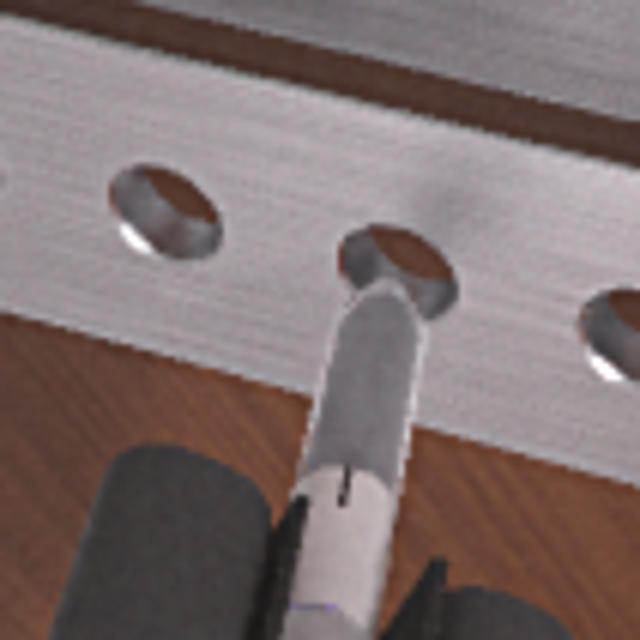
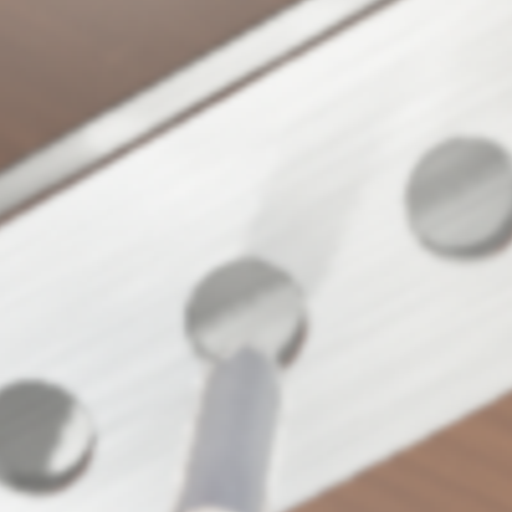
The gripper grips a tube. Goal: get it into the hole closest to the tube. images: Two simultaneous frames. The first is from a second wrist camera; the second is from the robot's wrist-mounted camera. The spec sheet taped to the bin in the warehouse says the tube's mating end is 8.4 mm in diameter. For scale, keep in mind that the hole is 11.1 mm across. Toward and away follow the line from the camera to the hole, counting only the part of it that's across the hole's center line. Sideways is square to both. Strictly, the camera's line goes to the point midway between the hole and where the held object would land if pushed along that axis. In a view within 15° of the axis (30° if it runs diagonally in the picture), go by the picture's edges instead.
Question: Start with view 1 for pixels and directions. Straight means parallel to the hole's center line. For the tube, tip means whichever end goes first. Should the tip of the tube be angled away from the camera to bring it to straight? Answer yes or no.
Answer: no

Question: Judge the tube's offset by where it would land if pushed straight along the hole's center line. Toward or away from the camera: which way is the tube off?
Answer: Toward the camera

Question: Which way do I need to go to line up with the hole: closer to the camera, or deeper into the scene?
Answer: Deeper into the scene.

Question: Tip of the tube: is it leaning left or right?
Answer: Left.

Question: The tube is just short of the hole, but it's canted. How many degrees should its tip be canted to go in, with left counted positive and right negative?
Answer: -10°

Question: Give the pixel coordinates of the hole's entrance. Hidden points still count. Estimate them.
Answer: (397, 276)

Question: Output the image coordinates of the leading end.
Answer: (388, 286)

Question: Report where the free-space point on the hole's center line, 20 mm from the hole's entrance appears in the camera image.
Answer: (311, 422)

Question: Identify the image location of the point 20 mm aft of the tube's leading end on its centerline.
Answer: (362, 414)

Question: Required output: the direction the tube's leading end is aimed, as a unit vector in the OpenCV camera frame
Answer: [0.08, -0.65, 0.76]

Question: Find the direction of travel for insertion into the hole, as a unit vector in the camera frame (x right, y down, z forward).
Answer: [0.35, -0.72, 0.60]

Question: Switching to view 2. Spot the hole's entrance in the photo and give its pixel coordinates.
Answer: (246, 321)

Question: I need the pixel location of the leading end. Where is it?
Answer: (252, 344)

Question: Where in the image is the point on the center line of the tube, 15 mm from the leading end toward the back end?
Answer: (235, 431)

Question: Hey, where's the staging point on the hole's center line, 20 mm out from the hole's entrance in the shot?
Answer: (258, 378)

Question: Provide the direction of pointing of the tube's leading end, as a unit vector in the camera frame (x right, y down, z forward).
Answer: [0.08, -0.65, 0.76]

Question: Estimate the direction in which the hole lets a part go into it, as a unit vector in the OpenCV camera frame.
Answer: [-0.08, -0.41, 0.91]

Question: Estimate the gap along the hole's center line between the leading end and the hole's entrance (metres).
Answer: 0.0029

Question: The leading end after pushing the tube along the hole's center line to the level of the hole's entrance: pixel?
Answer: (251, 336)

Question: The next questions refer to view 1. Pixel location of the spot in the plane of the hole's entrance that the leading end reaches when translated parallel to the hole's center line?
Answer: (400, 266)
